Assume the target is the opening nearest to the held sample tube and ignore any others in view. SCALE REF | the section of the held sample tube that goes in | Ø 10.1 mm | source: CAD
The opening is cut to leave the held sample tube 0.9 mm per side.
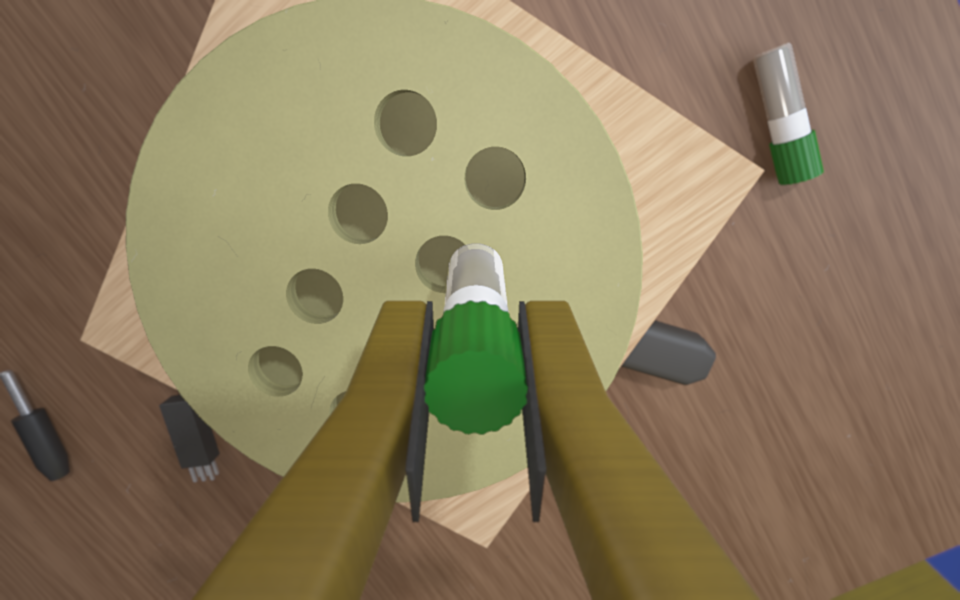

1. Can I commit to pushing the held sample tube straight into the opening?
No. Tilt the held sample tube's back end 10.3° toward the top of the picture, pivoting on its tip. Shift the held sample tube 6.4 mm to the left and 0.9 mm toward the bottom of the picture. Then push it straight in.
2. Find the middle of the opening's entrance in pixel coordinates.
(444, 264)
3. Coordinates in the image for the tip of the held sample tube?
(475, 266)
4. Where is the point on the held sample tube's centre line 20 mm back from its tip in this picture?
(475, 316)
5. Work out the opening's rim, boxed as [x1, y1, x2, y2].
[415, 235, 473, 293]
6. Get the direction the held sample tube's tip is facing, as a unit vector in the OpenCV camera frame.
[0.00, -0.45, 0.89]
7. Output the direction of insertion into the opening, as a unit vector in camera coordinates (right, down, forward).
[0.02, -0.29, 0.96]
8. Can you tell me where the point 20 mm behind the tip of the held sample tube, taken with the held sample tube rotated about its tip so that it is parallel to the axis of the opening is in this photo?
(472, 295)
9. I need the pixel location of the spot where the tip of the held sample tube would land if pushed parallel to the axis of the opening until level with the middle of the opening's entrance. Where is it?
(476, 260)
